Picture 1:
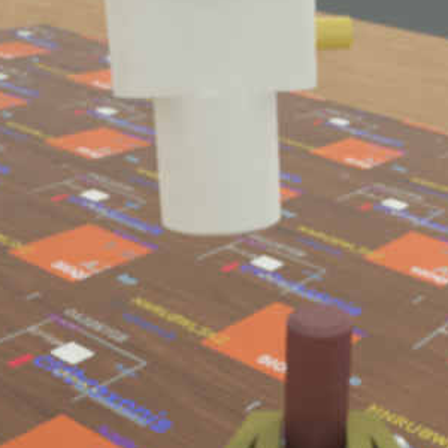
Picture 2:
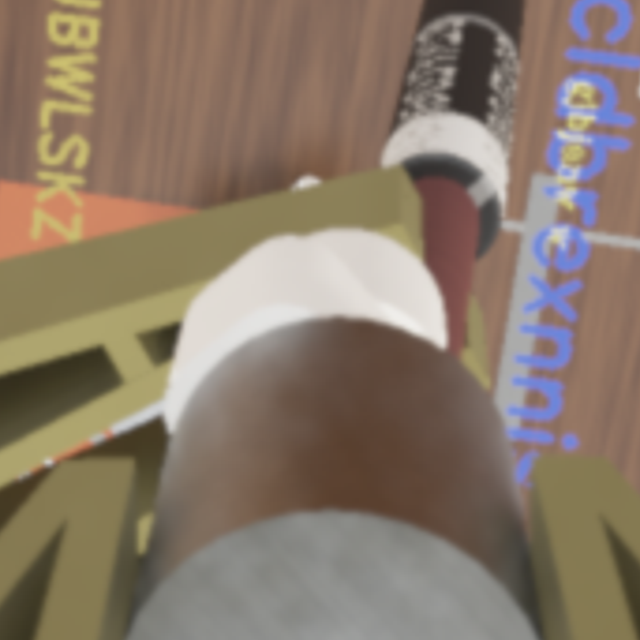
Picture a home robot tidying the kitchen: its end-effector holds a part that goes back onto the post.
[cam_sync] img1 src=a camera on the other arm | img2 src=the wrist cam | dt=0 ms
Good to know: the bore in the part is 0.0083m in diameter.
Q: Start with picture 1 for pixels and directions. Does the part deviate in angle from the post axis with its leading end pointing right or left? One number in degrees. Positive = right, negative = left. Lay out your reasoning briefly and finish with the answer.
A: Leading end at (221, 221)
20 mm back along its center line: (211, 37)
If it were straight, that would be at (219, 40)
The difference has a component of 9.4 px left
At about 9.65 px/mm, that's 9.4 / 9.65 = 1.0 mm
Its rear end leans asin(1.0 / 20) = 3° that way, so its leading end points right
Final answer: 3

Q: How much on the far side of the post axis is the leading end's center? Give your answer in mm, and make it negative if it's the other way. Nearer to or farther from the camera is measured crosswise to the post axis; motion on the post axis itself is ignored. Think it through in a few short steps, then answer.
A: Picture 1: leading end at (221, 221), post at (319, 314)
Picture 2: leading end at (345, 321), post at (401, 407)
Let g be the gap along the axis, d the offset away from picture 1's camera, and s the offset to the right in picture 1
s ≈ -11.2 mm
In picture 1 it looks 10.0 mm out along the axis: 0.88 g + 0.47 d + 0.03 s = 10.0
In picture 2 it looks -4.9 mm out along the axis: 0.46 g - 0.56 d + 0.69 s = -4.9
Solving: g = 10.0 mm, d = 3.2 mm
Final answer: 3.2

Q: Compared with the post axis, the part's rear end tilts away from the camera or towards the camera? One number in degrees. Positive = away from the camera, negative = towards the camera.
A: 8
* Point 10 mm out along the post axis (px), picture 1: (322, 233)
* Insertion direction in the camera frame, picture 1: [-0.03, 0.91, 0.41]
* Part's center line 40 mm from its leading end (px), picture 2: (337, 574)
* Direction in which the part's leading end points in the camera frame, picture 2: [0.05, -0.21, 0.98]
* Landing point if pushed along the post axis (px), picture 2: (360, 262)
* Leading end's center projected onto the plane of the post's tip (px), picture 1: (222, 301)

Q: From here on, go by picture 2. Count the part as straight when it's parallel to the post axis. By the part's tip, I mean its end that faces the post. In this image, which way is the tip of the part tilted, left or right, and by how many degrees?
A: Left, 4 degrees

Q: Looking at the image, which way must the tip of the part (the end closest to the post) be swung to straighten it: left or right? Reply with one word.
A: right
